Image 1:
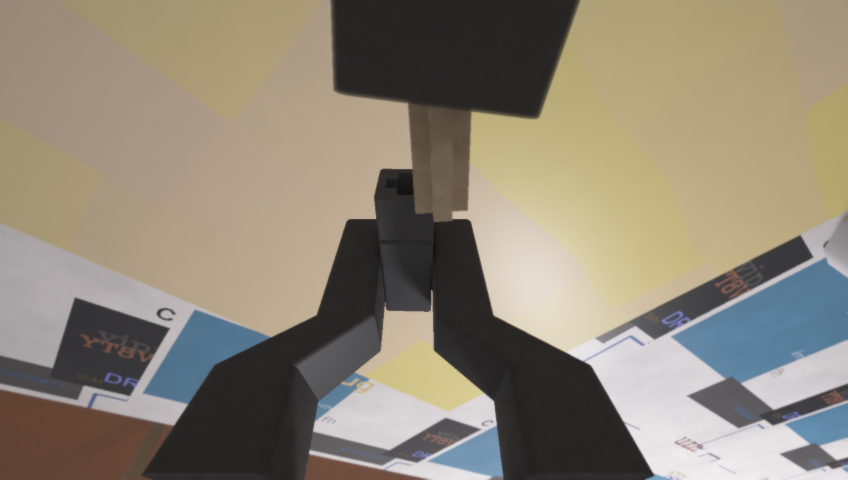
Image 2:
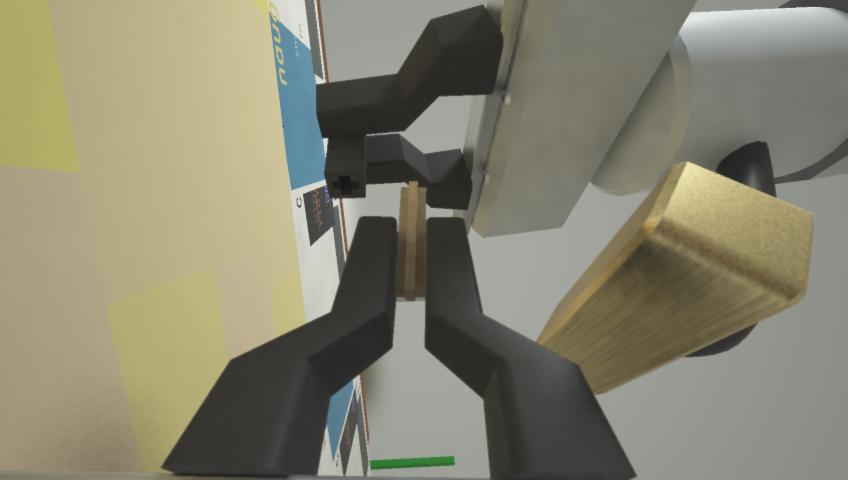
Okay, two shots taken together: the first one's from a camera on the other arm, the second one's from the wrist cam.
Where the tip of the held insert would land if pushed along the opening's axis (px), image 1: (438, 253)
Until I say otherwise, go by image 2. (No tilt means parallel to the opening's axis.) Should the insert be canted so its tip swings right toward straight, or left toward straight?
Left
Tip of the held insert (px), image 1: (441, 207)
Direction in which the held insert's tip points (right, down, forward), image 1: [0.05, 0.80, 0.60]
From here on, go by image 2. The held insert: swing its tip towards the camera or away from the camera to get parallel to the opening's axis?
Away
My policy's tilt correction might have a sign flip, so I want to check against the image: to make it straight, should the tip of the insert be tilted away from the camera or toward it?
The tip should be tilted away from the camera.
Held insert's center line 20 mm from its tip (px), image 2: (411, 248)
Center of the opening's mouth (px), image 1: (405, 183)
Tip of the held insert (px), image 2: (413, 190)
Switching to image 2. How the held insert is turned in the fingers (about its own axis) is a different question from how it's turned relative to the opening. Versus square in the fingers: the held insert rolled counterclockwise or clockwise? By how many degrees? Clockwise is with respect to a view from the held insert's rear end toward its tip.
0°
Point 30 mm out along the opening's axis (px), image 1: (400, 5)
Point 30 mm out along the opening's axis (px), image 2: (340, 266)
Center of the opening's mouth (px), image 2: (345, 185)
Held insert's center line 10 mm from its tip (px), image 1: (439, 137)
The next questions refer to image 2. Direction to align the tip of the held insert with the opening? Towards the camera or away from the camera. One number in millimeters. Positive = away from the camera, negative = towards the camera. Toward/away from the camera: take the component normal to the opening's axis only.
7.2
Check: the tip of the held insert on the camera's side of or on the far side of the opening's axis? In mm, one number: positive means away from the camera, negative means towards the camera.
-7.2
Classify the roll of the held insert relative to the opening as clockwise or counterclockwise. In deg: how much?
4° counterclockwise
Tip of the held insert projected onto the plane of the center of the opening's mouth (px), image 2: (411, 169)
